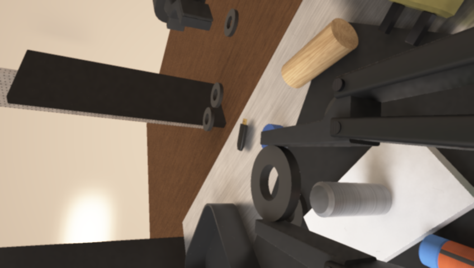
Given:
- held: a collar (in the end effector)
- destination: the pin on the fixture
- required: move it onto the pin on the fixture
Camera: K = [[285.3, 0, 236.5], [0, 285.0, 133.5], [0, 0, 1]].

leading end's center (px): (278, 182)
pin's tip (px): (318, 199)
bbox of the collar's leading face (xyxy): [259, 146, 301, 221]
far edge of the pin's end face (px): (309, 198)
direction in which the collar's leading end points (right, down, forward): [0.90, 0.10, 0.43]
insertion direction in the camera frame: [0.90, 0.10, 0.43]
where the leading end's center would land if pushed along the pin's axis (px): (304, 183)
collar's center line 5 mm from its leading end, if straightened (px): (269, 182)
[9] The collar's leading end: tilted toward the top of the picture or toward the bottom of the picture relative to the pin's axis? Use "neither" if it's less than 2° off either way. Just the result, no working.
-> neither
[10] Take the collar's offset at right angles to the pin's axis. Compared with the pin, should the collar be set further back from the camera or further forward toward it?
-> Further forward
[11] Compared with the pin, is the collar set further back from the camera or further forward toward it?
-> Further back
